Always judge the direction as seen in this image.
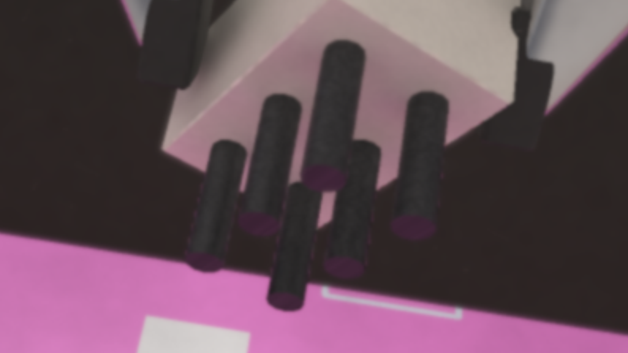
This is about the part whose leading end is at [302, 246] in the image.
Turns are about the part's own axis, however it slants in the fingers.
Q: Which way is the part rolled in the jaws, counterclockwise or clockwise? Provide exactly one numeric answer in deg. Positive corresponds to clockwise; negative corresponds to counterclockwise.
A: +28

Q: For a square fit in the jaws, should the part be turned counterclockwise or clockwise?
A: Counterclockwise
